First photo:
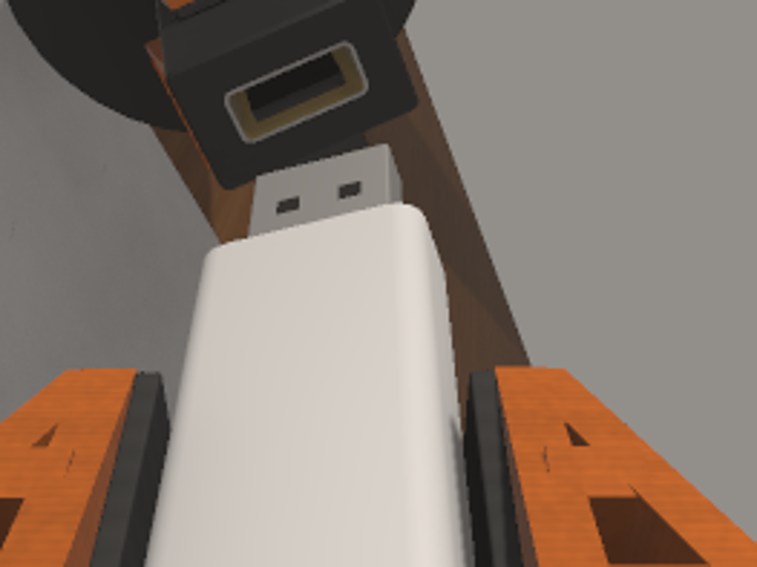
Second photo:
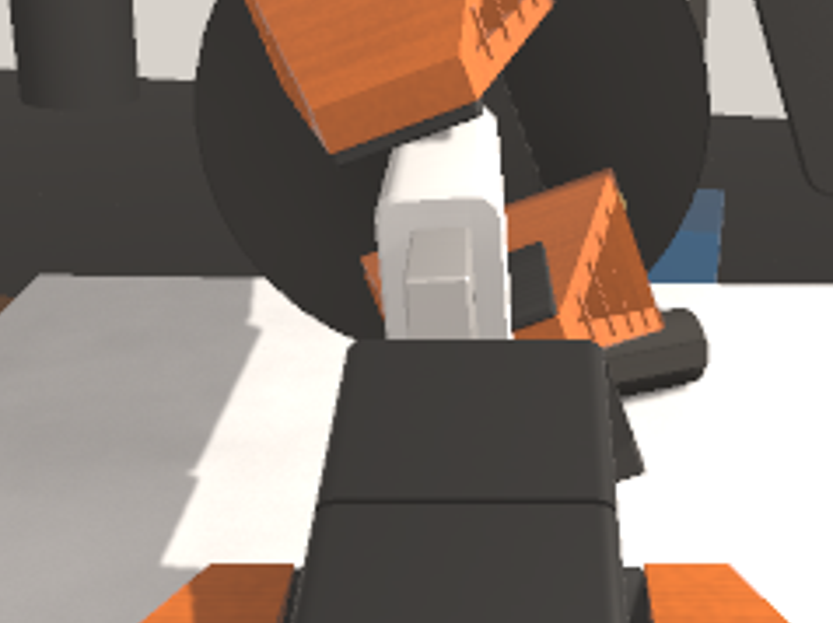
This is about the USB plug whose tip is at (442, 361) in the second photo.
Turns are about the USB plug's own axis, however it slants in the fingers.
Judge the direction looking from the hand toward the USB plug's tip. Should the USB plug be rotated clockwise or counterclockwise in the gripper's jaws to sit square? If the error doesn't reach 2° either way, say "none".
Clockwise
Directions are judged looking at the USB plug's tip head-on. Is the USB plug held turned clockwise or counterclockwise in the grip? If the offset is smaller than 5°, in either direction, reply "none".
Clockwise
